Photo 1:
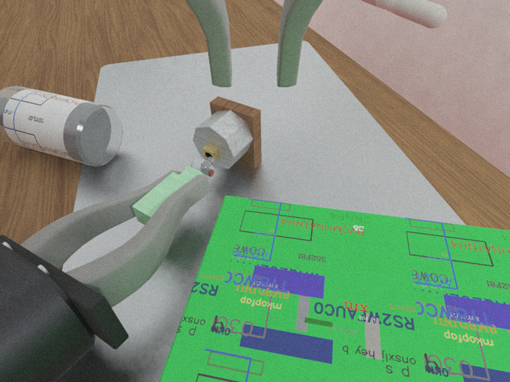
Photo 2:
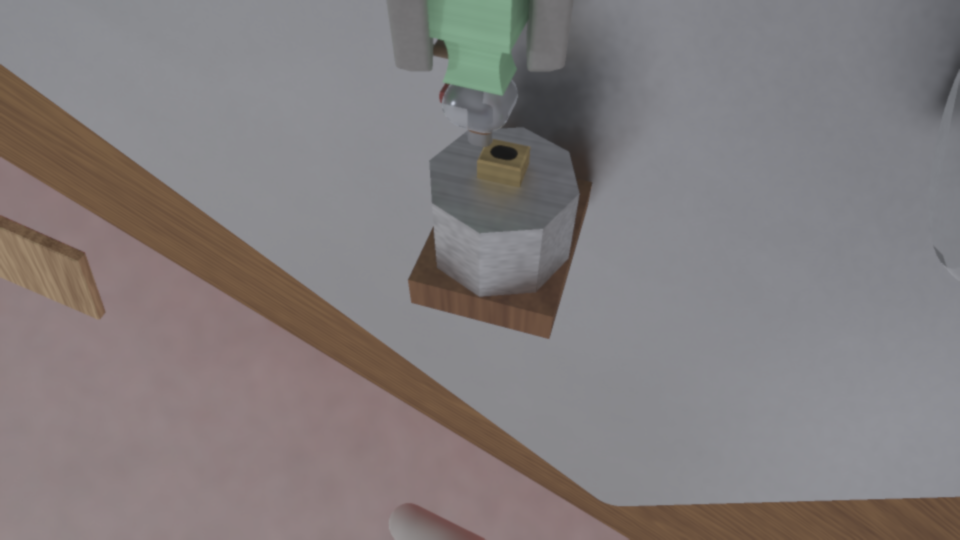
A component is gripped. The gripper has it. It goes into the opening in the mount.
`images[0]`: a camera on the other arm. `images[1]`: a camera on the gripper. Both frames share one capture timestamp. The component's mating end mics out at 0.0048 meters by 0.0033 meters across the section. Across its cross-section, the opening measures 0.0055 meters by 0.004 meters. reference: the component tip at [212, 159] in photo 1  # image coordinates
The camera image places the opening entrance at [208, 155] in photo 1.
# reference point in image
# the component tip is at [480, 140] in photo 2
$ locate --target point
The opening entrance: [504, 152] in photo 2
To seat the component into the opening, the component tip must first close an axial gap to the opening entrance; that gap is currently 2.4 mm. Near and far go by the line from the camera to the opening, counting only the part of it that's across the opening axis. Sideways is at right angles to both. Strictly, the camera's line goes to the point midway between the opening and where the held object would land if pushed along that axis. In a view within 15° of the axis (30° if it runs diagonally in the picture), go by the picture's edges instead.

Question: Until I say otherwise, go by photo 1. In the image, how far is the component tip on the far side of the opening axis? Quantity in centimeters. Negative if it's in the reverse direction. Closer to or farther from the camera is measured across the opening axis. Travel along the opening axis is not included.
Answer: -0.35
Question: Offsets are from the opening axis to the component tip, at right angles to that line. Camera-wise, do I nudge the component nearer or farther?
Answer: farther
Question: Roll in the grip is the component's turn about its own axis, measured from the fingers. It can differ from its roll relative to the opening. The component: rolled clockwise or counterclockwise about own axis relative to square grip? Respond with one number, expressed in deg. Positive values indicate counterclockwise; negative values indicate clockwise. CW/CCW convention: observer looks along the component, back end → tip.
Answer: -20
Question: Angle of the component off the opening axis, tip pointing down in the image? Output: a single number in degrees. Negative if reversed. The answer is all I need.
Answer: 0
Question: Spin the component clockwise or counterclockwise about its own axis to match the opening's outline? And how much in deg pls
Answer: counterclockwise, 2°
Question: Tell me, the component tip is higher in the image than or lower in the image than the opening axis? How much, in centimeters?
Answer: lower, 0.32 cm
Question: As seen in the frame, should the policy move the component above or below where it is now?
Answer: Above
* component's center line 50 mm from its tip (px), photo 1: [150, 214]
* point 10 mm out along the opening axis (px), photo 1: [197, 164]
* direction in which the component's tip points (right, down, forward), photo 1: [0.55, -0.61, 0.58]
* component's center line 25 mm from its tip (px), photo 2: [480, 23]
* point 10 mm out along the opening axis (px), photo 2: [505, 111]
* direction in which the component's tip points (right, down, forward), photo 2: [0.00, 0.61, 0.79]
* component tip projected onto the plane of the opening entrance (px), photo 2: [480, 149]
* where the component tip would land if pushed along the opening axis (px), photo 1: [214, 157]
